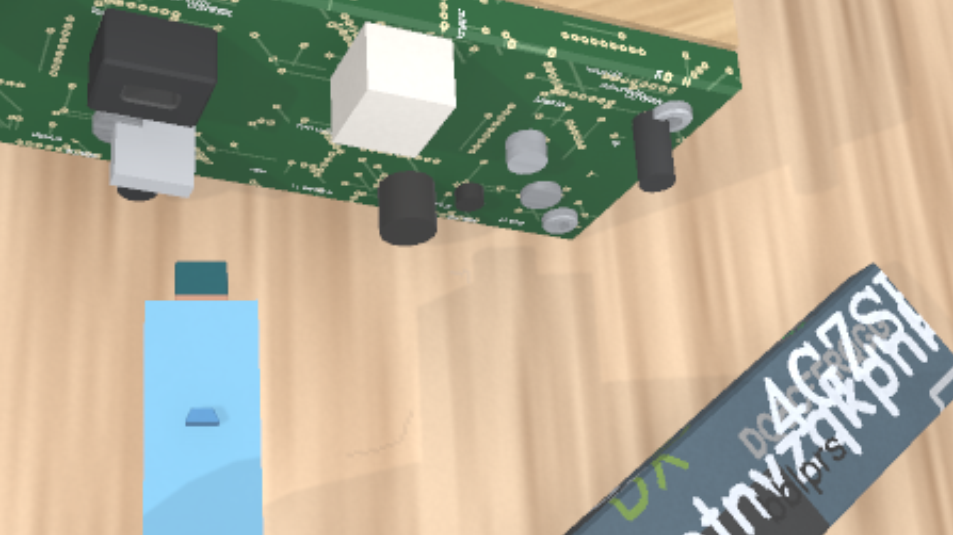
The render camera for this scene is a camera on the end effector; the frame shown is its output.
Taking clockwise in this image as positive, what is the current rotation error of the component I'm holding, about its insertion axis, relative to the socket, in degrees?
-16°
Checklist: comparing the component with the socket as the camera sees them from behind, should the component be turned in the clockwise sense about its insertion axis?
Yes
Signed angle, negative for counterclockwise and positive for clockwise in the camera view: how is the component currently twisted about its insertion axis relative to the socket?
-16°
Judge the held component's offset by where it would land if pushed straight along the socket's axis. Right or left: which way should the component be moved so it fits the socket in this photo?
left
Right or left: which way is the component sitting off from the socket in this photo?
right
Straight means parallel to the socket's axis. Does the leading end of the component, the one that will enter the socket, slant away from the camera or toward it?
toward
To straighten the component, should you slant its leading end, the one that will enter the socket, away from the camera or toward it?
away
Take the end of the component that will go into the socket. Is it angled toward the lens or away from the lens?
Toward the lens
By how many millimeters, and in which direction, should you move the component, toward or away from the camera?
4.8 mm away from the camera
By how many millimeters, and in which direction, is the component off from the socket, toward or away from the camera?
4.8 mm toward the camera
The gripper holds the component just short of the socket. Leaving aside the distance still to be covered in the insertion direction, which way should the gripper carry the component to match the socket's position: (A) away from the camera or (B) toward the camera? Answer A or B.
A
